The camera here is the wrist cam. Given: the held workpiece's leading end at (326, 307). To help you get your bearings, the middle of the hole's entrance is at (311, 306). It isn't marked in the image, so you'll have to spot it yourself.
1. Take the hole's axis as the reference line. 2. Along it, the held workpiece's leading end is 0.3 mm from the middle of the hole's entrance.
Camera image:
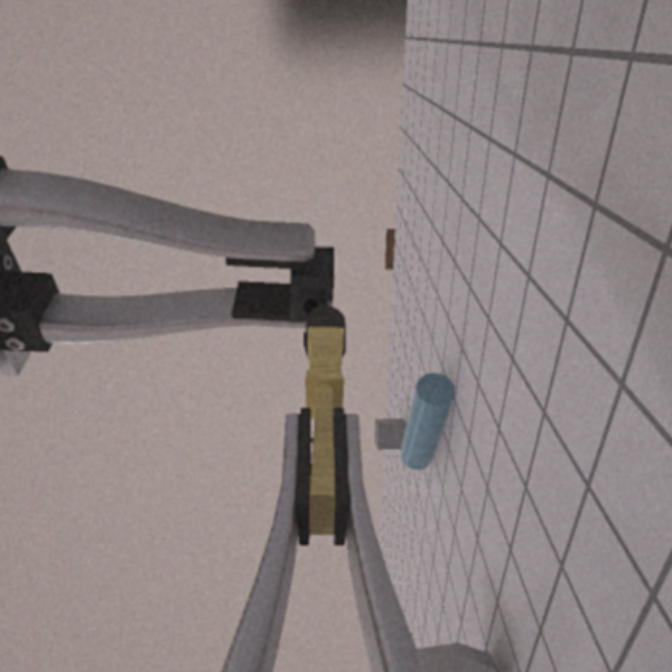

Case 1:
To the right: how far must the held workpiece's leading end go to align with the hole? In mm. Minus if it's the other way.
-4.2
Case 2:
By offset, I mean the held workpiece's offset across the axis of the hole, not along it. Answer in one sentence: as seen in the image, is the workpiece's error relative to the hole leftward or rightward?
Its error is rightward.
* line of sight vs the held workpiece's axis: 39°
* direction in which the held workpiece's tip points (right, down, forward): [0.01, -0.71, 0.70]
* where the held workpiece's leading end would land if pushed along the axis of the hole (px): (326, 306)
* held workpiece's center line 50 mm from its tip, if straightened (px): (327, 464)
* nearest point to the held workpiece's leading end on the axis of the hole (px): (311, 307)
